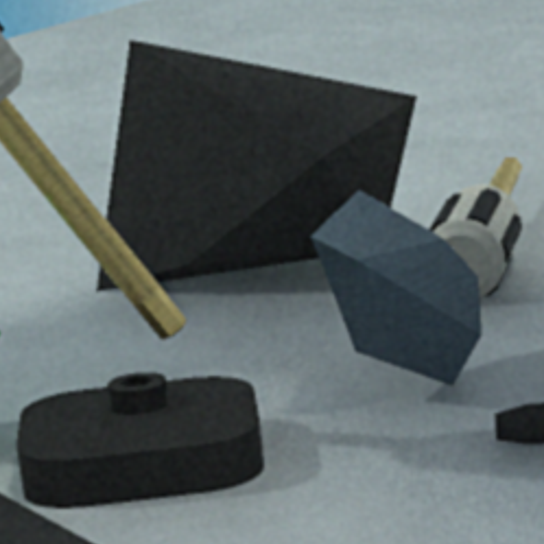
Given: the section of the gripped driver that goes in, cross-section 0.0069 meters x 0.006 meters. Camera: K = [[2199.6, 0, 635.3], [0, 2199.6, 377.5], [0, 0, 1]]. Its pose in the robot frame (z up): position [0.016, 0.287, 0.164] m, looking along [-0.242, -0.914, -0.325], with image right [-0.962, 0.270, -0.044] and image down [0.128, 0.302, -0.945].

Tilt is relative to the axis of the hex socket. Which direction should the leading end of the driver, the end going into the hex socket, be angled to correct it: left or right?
left
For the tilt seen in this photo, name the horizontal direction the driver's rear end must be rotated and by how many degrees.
Right, 31°
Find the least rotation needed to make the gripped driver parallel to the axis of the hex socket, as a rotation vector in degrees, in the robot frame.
[-2, -31, 0]
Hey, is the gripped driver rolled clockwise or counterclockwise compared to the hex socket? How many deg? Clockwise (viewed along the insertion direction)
Can't tell exactly from this view: probably between 10° clockwise and 21° counterclockwise. A closer look or another angle would help.
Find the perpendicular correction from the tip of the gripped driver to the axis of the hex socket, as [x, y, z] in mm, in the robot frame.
[9.3, 3.5, 0.0]
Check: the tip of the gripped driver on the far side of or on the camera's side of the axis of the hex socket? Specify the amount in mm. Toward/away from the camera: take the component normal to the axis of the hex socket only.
far side, 3.8 mm
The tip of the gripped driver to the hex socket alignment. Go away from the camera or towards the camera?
towards
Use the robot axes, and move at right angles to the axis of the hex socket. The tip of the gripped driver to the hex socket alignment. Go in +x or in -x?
+x
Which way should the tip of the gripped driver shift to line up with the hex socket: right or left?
left
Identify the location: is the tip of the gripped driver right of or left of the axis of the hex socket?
right
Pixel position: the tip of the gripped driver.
[174, 330]
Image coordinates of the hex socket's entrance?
[136, 381]
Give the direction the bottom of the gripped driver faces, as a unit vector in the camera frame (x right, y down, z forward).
[0.54, 0.76, 0.37]
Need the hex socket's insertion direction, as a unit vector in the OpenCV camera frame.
[0.04, 0.94, 0.33]
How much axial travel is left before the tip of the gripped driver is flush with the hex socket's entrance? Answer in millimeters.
9.1 mm
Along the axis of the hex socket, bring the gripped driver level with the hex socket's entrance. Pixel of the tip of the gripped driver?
[179, 371]
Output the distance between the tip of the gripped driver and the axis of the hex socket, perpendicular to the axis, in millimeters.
10.0 mm
